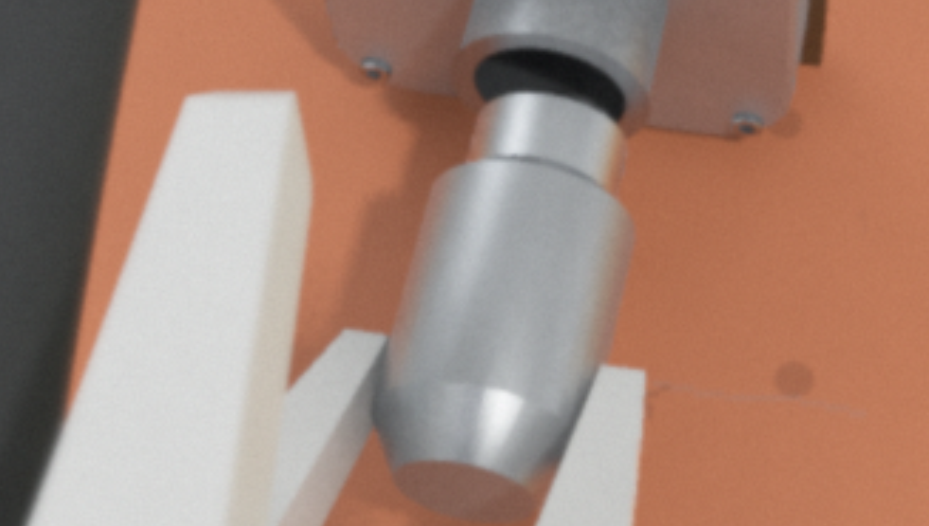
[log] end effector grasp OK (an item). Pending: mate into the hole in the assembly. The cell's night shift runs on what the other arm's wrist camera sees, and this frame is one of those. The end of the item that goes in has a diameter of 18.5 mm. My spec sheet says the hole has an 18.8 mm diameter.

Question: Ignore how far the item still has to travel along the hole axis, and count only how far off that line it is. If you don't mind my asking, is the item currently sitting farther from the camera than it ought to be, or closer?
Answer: farther
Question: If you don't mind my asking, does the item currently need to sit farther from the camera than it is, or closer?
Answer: closer
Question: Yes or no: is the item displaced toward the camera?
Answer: No
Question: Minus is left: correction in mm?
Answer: -1.6 mm
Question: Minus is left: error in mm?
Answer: 1.6 mm
